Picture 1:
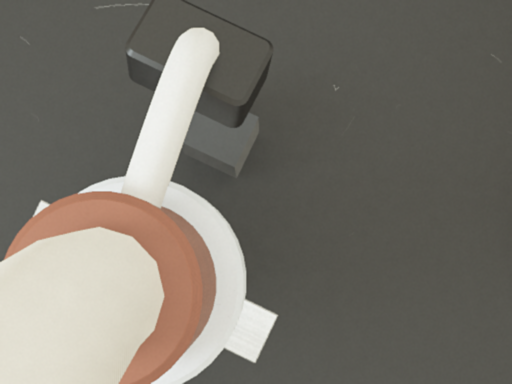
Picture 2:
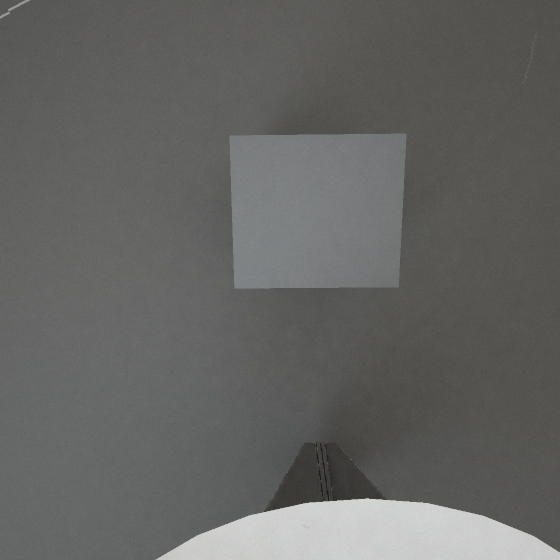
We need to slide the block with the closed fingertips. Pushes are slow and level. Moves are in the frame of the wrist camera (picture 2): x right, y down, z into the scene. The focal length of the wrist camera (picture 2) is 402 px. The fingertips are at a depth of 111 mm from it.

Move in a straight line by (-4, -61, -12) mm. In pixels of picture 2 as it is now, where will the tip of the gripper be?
(307, 242)

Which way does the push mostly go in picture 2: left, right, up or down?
up

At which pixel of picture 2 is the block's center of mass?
(310, 210)

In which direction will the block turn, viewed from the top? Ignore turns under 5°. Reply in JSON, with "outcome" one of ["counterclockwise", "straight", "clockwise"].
{"outcome": "straight"}
